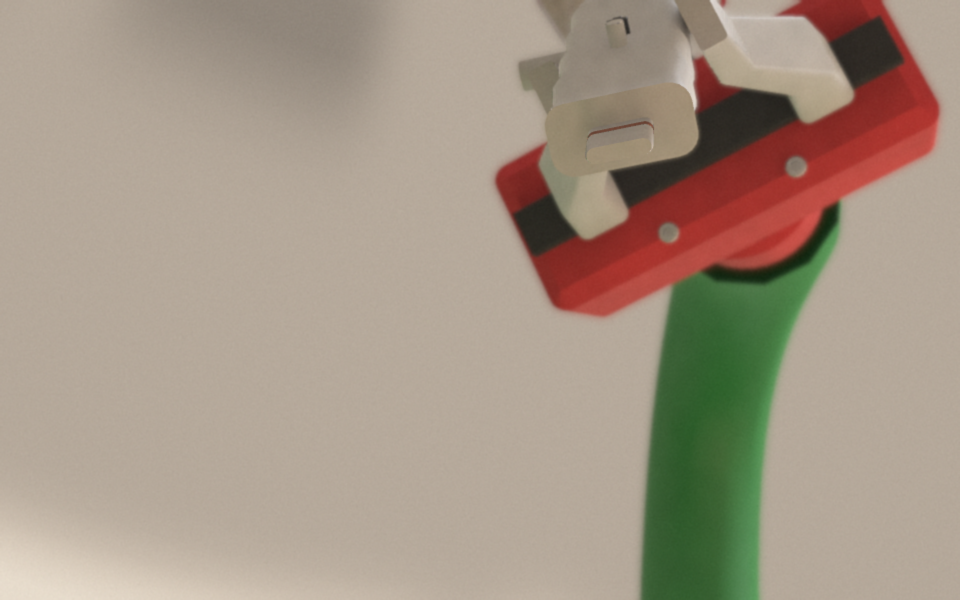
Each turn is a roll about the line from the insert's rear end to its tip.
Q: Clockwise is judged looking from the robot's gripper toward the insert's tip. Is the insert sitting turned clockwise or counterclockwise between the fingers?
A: counterclockwise

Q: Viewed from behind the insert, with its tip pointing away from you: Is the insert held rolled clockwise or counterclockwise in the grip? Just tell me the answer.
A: counterclockwise

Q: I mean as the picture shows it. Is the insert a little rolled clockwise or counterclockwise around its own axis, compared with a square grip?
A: clockwise

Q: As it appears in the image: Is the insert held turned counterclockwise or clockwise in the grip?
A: clockwise
